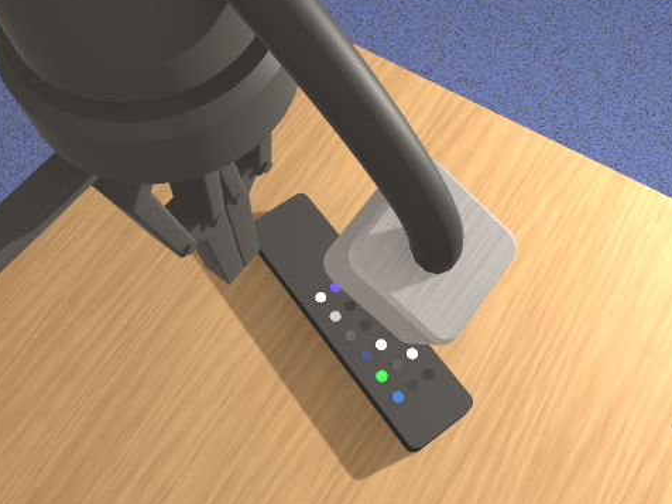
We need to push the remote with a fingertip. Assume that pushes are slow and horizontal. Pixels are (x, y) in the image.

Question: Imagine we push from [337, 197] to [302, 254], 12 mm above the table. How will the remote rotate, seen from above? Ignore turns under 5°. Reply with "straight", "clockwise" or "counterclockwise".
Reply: counterclockwise
